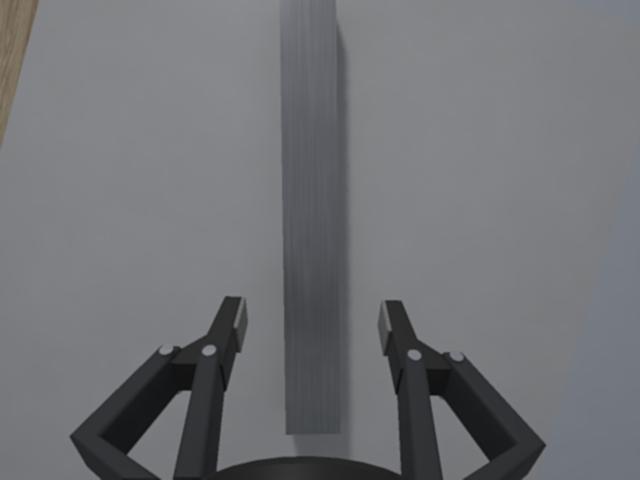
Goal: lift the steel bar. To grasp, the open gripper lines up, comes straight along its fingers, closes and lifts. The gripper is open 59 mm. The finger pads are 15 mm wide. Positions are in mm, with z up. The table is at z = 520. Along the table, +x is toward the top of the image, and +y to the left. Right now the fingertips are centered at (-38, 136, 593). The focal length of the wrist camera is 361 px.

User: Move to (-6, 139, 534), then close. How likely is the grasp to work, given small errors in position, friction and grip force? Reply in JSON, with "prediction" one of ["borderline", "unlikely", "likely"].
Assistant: {"prediction": "borderline"}

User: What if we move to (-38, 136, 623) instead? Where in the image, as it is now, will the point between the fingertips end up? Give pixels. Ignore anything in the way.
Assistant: (312, 329)

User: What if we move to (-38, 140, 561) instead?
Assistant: (307, 297)
